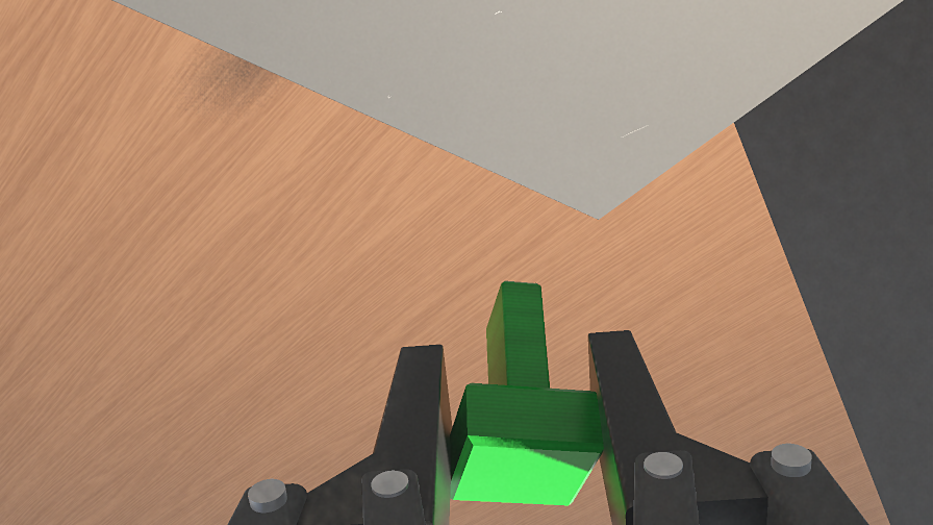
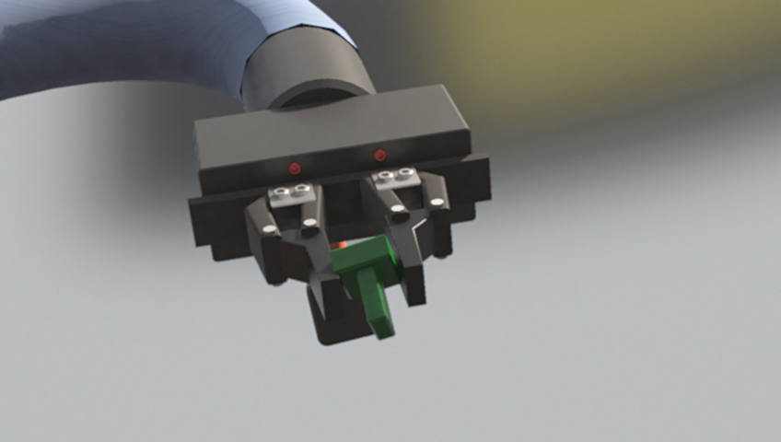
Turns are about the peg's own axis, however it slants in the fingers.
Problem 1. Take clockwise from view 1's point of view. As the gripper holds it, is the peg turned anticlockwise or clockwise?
Clockwise
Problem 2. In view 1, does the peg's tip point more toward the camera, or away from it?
Away
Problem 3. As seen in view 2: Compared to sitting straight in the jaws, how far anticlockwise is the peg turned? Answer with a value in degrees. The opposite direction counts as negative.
14
